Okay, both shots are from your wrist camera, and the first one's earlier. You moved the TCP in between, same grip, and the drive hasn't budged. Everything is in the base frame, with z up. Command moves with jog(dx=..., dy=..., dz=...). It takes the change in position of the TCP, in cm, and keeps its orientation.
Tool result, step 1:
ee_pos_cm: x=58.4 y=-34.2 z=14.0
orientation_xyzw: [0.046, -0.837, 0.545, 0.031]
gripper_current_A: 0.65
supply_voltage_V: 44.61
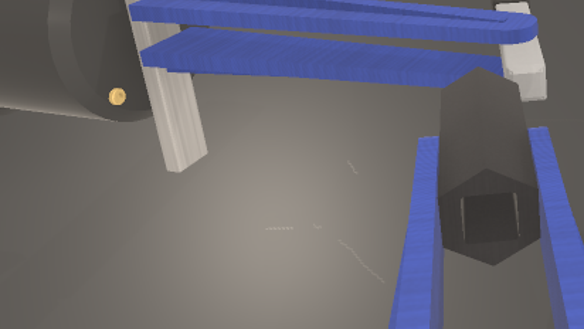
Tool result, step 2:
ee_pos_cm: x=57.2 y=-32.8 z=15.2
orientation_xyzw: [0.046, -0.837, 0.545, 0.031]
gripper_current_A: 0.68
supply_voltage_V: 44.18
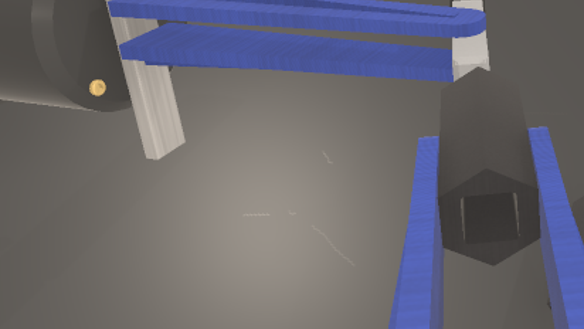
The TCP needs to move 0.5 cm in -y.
jog(dx=0.0, dy=-0.5, dz=0.0)
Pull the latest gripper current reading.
0.68 A
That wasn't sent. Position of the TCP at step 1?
x=58.4 y=-34.2 z=14.0
